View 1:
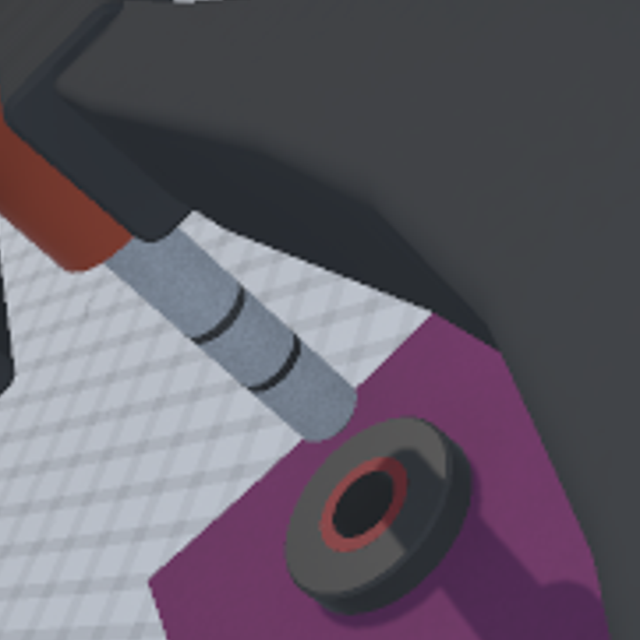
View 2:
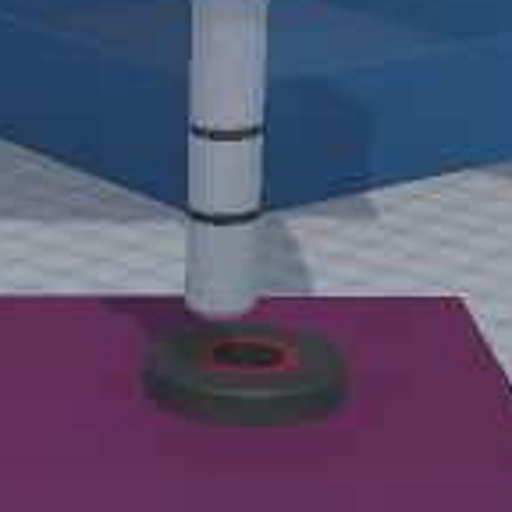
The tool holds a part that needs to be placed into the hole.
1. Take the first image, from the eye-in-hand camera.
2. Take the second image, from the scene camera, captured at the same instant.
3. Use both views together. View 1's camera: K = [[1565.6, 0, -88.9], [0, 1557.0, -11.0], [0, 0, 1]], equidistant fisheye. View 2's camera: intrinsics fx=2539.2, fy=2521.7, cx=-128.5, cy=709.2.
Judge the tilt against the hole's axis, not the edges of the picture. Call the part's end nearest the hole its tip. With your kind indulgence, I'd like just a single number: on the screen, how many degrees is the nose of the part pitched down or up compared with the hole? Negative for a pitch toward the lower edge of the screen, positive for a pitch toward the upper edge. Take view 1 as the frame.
-2°

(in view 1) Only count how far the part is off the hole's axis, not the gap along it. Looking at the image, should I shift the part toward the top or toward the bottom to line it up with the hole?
Shift it toward the bottom of the image.

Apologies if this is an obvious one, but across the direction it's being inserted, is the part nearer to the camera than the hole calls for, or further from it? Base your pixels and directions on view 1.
further

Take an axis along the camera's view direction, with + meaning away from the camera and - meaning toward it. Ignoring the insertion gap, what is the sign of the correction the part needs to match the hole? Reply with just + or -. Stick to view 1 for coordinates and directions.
-

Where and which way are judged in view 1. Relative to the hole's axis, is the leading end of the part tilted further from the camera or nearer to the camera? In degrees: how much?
further, 1°
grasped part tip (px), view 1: (334, 417)
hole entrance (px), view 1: (363, 504)
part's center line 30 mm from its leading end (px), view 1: (109, 217)
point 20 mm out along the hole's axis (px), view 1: (216, 386)
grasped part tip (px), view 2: (220, 311)
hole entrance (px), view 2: (247, 355)
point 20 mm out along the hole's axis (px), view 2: (262, 144)
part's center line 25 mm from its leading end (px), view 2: (229, 33)
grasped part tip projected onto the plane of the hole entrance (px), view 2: (216, 373)
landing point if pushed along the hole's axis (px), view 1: (374, 451)

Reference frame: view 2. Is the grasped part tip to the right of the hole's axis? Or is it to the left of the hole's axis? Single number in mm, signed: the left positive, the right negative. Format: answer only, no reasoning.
3
